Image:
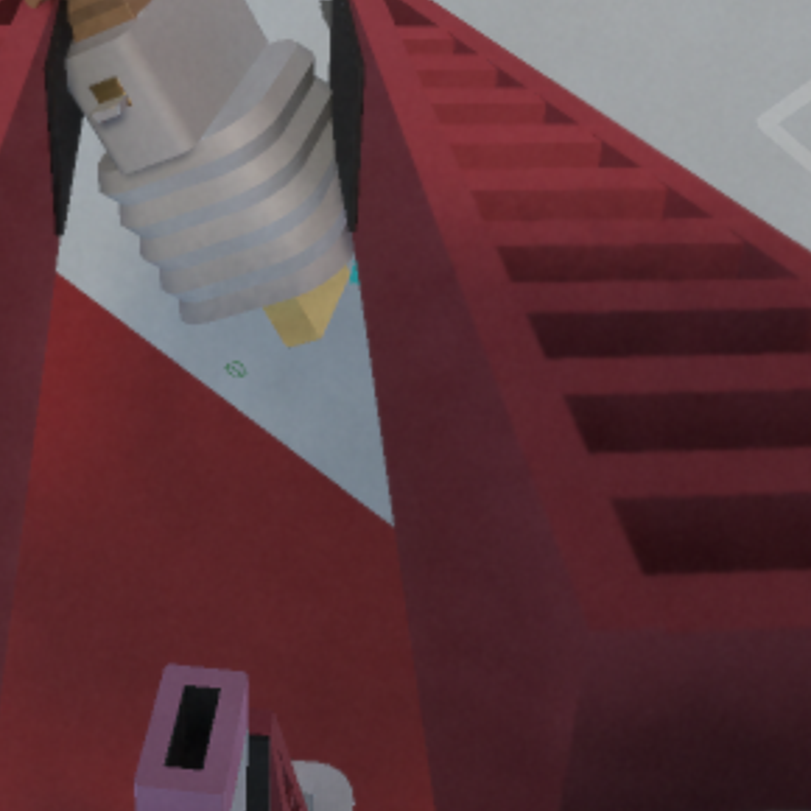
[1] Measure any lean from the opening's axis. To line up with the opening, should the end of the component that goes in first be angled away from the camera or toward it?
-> away

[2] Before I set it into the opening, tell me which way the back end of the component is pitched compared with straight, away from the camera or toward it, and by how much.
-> Away from the camera by 6°

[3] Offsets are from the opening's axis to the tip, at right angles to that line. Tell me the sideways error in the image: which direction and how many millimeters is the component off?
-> Right, 13 mm

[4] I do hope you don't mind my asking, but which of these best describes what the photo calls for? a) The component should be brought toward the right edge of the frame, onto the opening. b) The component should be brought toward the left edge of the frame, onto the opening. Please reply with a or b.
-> b

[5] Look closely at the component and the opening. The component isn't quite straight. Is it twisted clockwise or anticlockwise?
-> clockwise

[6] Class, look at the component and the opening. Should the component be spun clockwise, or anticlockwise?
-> anticlockwise

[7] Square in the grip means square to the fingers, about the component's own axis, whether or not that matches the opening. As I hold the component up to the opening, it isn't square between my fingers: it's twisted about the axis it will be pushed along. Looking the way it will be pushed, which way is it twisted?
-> Clockwise

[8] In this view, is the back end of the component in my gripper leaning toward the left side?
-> Yes

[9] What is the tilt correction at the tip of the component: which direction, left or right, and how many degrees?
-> Left, 29°
